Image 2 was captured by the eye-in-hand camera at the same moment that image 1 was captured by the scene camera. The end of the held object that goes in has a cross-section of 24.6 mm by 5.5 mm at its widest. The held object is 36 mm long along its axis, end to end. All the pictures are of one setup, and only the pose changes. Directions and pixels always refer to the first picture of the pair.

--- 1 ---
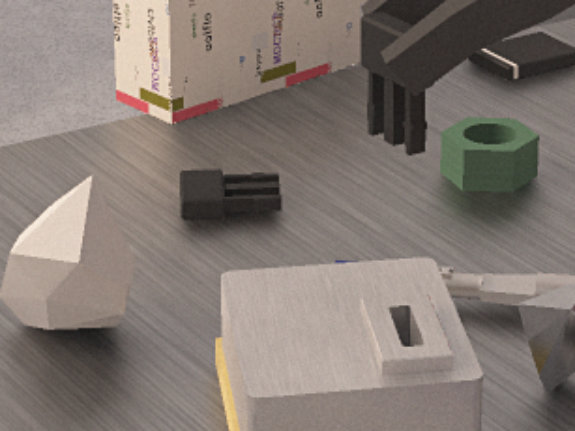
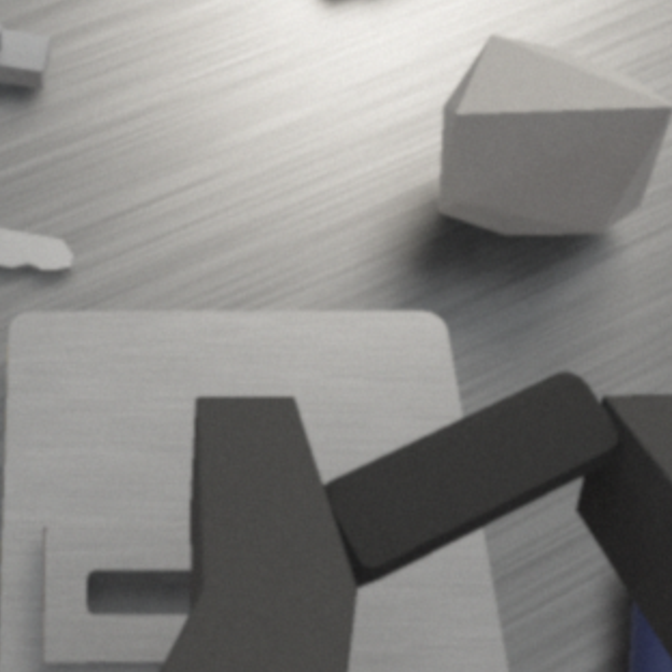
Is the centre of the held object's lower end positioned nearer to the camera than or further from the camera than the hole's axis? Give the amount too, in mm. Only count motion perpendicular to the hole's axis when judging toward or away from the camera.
further, 17.0 mm

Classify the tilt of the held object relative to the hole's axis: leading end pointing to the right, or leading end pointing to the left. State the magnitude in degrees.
right, 0.3°

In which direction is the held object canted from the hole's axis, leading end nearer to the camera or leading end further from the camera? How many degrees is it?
nearer, 2.6°
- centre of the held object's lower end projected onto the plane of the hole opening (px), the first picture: (394, 299)

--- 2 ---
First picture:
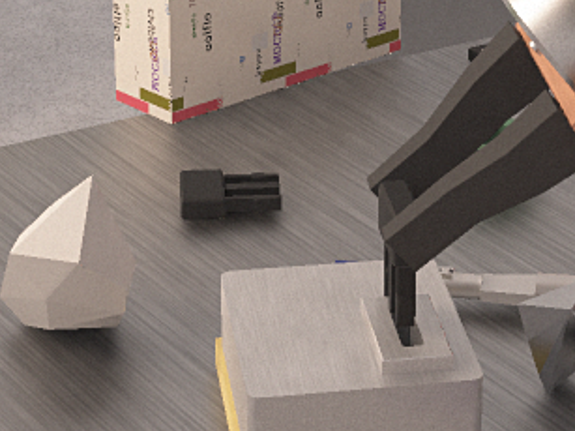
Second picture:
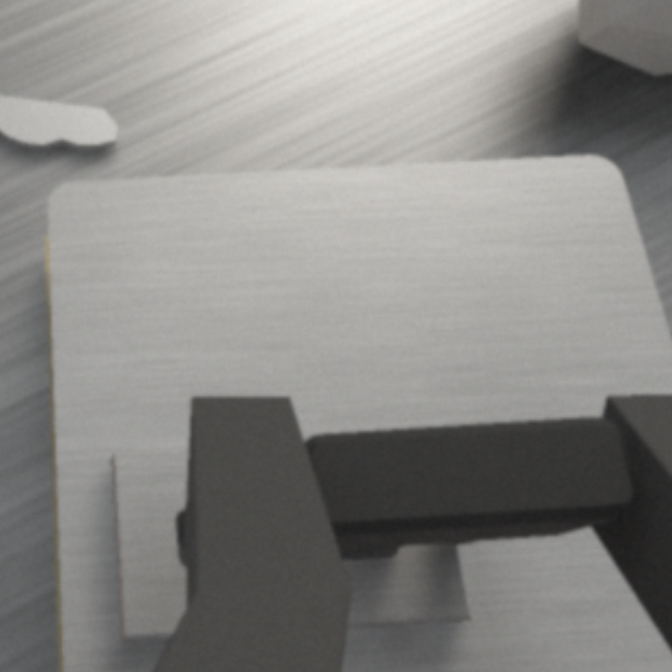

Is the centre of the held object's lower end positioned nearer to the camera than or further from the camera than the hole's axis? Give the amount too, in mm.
further, 9.9 mm

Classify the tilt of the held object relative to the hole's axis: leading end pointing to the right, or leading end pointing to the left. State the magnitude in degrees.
0.0°

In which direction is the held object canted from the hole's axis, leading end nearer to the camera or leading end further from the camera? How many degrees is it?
0.0°
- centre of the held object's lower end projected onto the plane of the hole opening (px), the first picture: (399, 310)

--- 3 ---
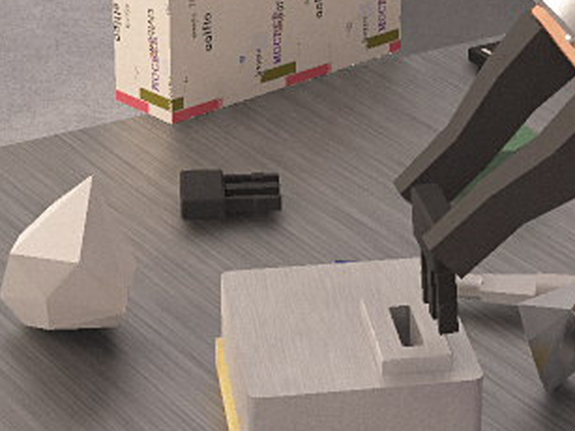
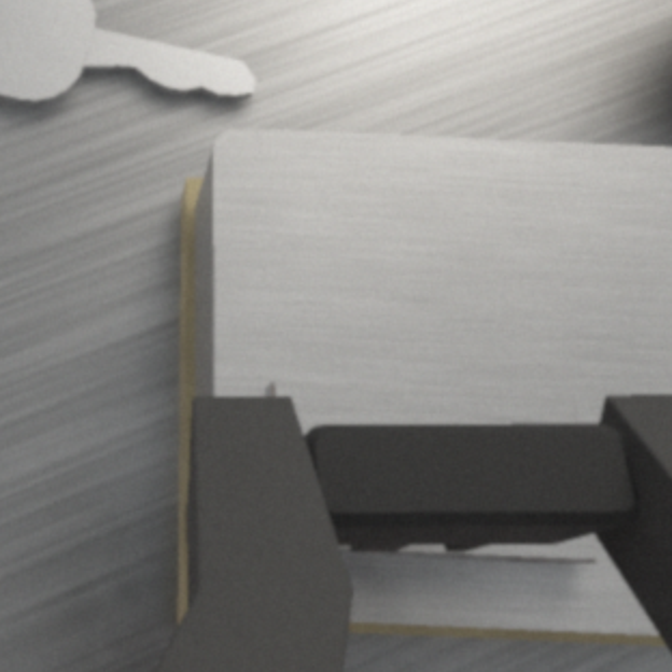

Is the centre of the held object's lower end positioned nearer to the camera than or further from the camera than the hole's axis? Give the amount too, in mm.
nearer, 8.9 mm

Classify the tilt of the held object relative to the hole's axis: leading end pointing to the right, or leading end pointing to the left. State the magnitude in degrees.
right, 3.5°

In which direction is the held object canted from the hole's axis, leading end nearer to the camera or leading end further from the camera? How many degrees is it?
further, 1.2°
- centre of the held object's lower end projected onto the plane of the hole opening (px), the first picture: (439, 340)

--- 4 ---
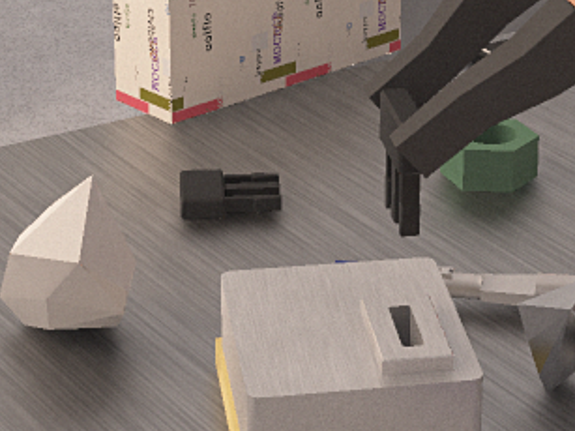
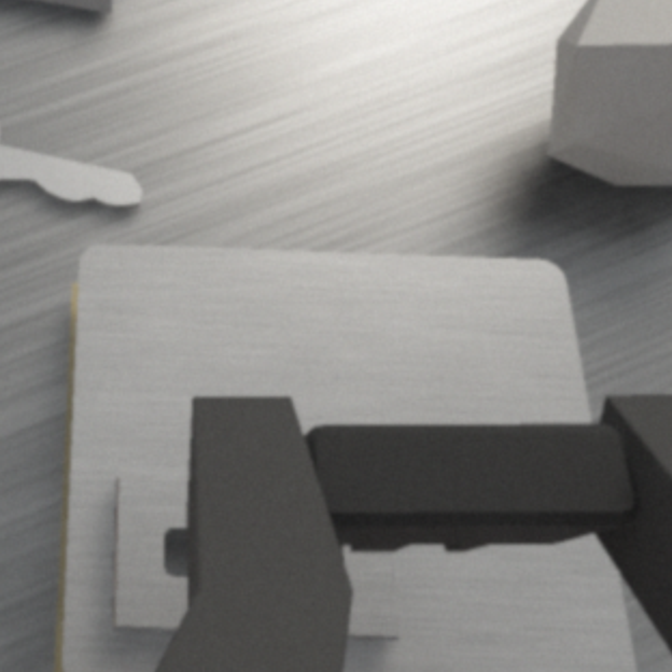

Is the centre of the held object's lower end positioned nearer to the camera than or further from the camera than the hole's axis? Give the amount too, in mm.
further, 8.5 mm

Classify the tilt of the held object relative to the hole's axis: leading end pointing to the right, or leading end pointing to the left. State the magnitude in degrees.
0.0°

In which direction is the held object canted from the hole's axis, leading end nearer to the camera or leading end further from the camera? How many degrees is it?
0.0°
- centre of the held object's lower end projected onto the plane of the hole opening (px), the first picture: (400, 312)

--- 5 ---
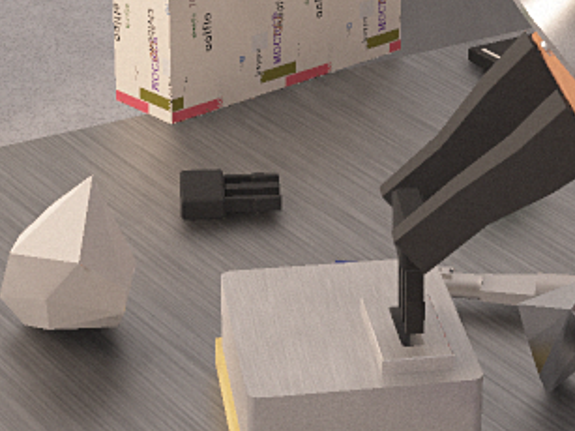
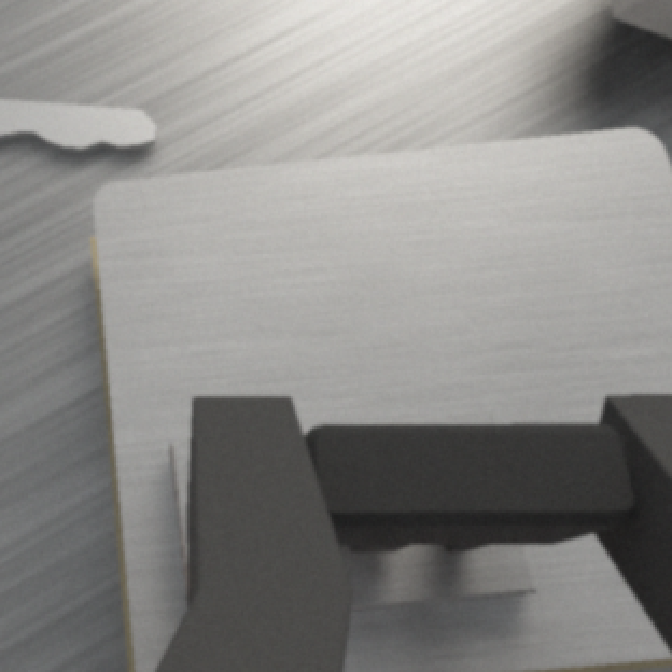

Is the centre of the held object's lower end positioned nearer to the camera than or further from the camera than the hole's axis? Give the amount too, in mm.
further, 2.3 mm

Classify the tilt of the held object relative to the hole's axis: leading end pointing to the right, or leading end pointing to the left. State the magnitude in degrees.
right, 0.8°

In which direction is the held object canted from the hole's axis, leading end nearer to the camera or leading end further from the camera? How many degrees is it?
nearer, 4.3°
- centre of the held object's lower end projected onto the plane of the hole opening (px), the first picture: (411, 322)
